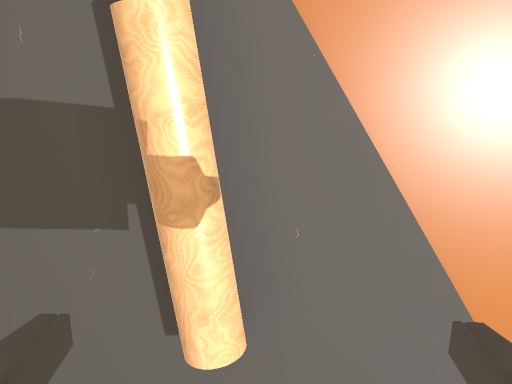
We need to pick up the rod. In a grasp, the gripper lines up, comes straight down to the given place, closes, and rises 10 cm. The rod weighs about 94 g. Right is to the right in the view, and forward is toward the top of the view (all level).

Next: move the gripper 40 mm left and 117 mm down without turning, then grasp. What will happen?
It's held firmly, and lifts cleanly.

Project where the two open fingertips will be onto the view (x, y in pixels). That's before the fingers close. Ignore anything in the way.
[87, 191] and [274, 194]

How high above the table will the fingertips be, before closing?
18 mm

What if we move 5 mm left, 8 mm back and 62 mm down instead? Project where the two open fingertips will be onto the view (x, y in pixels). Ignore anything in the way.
[127, 252] and [370, 256]

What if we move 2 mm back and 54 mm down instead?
[133, 247] and [390, 252]

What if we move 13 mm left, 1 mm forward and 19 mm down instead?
[52, 285] and [375, 291]

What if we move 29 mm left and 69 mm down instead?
[67, 226] and [303, 230]
